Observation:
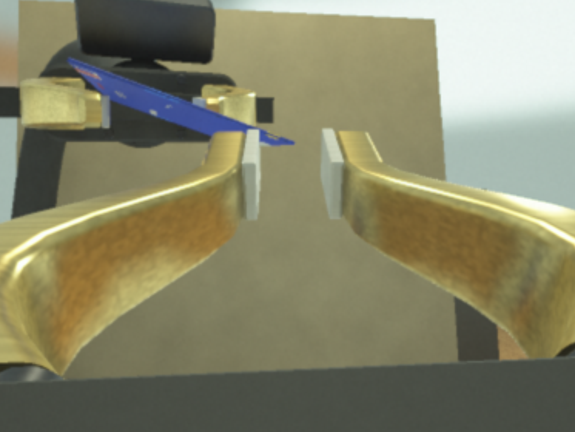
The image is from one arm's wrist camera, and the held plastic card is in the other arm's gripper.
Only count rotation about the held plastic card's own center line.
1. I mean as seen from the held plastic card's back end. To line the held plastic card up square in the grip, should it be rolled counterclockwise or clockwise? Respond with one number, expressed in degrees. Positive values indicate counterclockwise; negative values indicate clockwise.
-19
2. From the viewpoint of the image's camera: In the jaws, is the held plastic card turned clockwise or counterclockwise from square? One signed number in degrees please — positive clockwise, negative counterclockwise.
19
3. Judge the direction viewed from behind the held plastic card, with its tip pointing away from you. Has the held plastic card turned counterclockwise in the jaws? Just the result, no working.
Yes
